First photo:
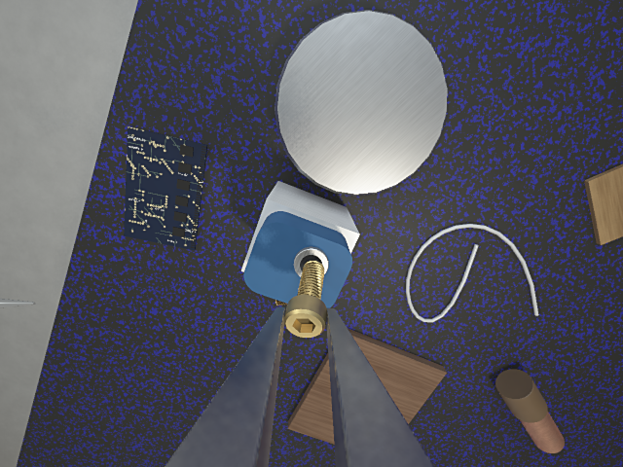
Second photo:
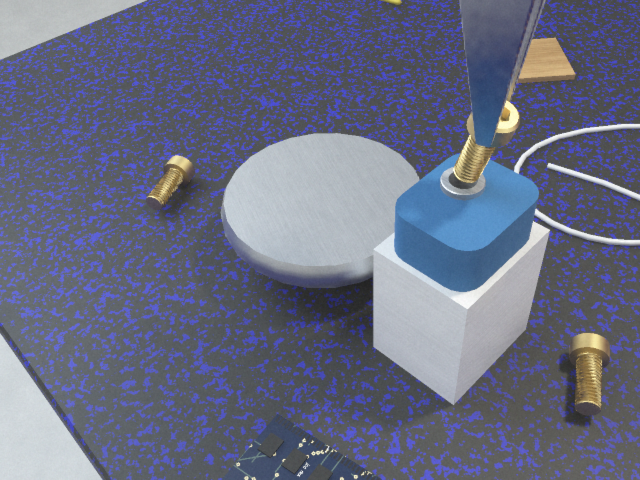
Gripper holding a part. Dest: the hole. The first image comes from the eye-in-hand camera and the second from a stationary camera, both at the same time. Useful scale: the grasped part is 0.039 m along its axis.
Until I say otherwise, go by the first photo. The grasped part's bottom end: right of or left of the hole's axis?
Right
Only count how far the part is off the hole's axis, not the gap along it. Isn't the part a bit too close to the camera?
No
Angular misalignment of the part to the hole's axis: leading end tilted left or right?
Right
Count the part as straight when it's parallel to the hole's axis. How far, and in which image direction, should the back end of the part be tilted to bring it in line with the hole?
7° to the right
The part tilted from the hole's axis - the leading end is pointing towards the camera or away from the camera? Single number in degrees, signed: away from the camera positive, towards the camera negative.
-16
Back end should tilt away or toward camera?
toward
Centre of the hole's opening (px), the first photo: (311, 265)
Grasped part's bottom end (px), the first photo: (313, 268)
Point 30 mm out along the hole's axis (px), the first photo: (311, 292)
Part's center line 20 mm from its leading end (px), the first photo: (309, 295)
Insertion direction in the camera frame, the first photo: [0.00, -0.32, 0.95]
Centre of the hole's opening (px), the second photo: (463, 179)
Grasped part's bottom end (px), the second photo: (466, 172)
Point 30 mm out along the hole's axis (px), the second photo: (469, 122)
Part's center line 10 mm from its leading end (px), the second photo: (473, 158)
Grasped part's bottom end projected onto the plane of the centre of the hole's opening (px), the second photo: (465, 177)
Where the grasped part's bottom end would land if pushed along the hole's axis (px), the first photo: (313, 266)
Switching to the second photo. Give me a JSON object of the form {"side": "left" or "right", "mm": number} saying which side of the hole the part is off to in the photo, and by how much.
{"side": "right", "mm": 0.9}
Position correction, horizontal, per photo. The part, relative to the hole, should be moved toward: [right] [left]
Left
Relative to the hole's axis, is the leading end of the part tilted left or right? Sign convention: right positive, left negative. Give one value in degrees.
-14
